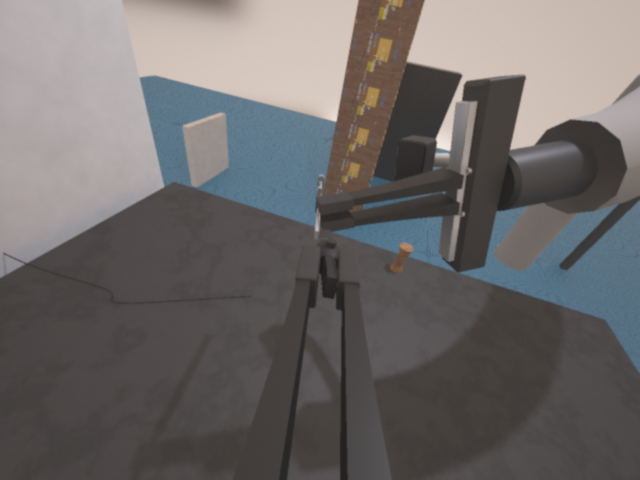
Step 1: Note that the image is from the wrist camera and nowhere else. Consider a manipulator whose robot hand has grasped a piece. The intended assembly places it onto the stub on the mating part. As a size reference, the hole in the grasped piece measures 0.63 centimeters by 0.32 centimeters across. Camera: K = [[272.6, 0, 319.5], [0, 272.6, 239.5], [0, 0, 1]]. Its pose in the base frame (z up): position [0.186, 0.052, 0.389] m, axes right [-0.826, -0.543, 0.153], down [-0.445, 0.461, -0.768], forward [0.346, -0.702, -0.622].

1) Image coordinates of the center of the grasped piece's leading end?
(323, 236)

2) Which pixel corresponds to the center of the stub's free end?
(316, 235)

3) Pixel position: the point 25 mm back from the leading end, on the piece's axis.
(326, 253)

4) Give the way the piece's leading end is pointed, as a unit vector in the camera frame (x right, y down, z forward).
[-0.04, -0.36, 0.93]

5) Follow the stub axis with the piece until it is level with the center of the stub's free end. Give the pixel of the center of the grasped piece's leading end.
(323, 235)

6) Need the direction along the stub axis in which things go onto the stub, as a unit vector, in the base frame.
[0.49, -0.85, -0.19]

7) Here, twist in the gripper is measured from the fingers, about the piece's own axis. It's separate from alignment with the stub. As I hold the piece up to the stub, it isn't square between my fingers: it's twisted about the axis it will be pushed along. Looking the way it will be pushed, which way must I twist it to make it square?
Counterclockwise

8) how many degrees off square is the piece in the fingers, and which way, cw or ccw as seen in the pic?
9° cw

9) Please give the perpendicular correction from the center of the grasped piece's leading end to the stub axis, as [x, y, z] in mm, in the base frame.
[3.7, 2.3, -0.5]

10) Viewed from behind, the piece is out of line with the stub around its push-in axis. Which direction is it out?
Clockwise

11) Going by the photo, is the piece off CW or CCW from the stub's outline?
It's off 9° CW.

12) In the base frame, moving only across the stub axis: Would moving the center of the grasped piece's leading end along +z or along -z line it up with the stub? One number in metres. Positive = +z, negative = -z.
-0.0005

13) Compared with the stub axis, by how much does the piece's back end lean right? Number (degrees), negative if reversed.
+3

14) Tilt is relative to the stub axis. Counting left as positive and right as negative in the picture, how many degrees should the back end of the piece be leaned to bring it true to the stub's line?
3°

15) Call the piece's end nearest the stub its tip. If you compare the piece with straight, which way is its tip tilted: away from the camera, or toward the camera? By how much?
Away from the camera, 7 degrees

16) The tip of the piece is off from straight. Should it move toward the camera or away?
toward
